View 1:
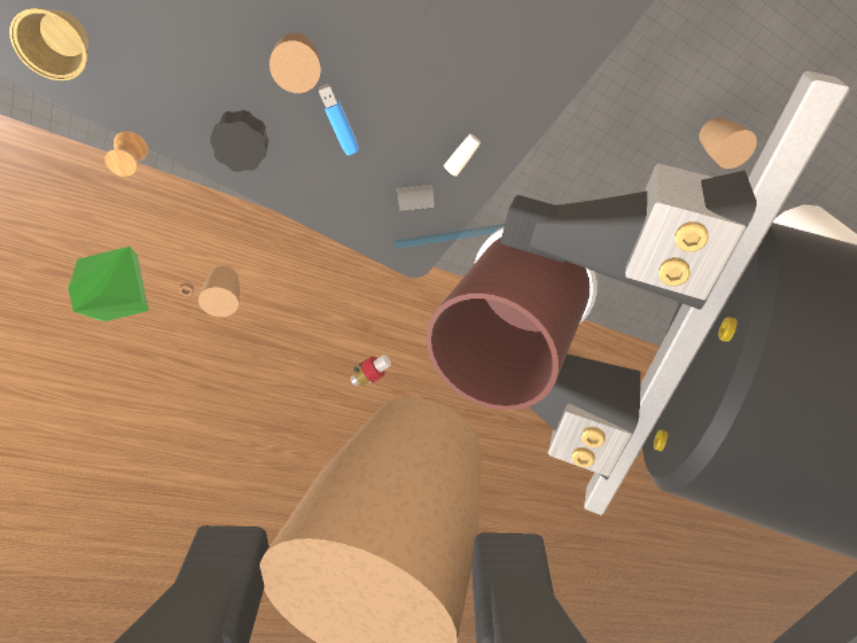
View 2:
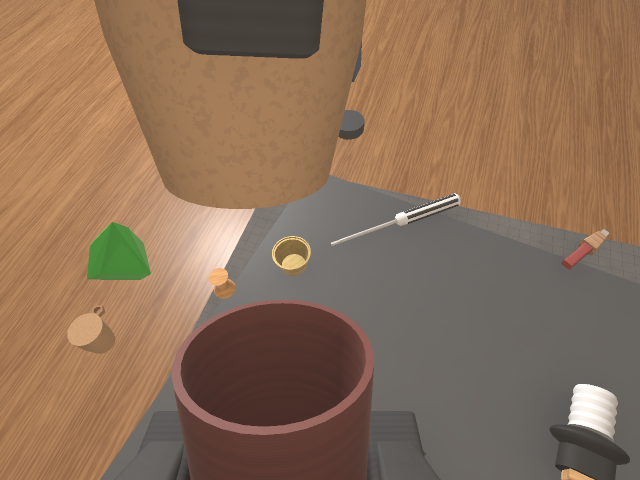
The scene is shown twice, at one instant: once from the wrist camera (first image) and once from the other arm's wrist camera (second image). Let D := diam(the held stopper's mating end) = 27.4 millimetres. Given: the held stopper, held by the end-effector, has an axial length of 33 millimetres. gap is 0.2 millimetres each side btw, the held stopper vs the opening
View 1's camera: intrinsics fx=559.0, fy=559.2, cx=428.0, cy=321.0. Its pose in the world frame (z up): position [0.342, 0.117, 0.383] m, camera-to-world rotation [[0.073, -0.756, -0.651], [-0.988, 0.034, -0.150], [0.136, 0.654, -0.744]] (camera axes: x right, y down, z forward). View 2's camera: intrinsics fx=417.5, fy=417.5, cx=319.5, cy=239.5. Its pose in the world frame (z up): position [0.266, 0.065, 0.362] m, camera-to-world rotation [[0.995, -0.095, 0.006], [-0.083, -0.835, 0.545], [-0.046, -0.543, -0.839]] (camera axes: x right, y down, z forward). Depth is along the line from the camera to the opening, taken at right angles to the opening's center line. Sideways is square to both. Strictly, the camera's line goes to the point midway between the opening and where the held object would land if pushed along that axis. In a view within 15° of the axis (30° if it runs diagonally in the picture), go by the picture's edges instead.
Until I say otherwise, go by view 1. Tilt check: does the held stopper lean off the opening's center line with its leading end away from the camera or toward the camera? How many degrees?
Away, 3°

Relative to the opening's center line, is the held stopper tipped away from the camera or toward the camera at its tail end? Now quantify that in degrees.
Toward, 3°

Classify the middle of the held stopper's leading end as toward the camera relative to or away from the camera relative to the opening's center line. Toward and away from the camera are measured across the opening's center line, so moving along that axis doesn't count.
Away

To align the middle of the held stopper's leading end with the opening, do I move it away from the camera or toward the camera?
Toward
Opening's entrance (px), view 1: [489, 354]
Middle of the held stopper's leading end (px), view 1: [424, 442]
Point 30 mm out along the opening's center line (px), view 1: [433, 447]
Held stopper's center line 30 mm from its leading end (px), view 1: [362, 591]
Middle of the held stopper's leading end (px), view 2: [248, 171]
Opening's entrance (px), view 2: [275, 352]
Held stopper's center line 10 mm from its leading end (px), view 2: [242, 93]
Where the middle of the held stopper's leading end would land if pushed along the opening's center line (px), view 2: [260, 342]
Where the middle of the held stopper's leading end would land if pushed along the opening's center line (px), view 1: [476, 359]

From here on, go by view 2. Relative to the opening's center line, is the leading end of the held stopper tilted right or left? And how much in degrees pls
0°
